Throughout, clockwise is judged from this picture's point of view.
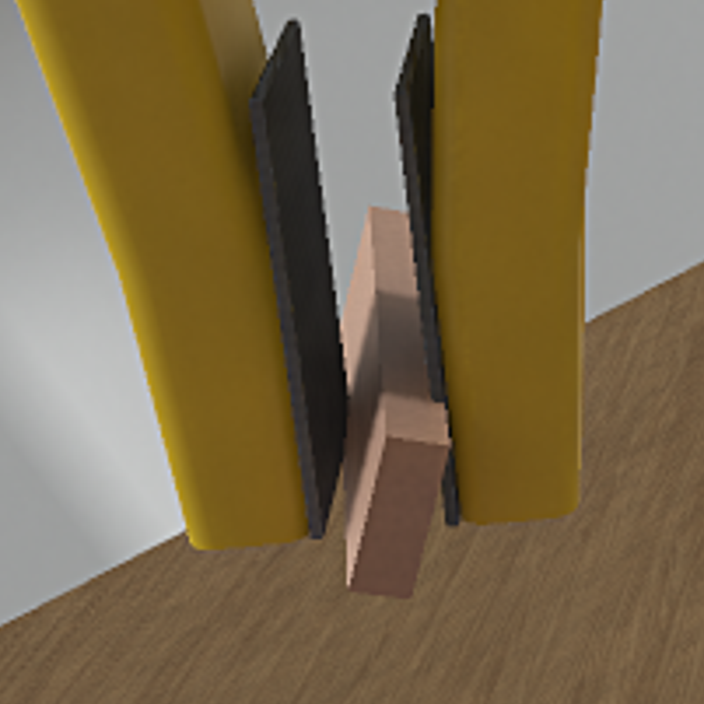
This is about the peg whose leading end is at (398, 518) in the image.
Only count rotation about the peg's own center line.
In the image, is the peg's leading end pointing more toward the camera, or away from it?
Toward

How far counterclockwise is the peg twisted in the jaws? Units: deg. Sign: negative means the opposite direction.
-18

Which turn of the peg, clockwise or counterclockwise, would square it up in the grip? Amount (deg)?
18° counterclockwise
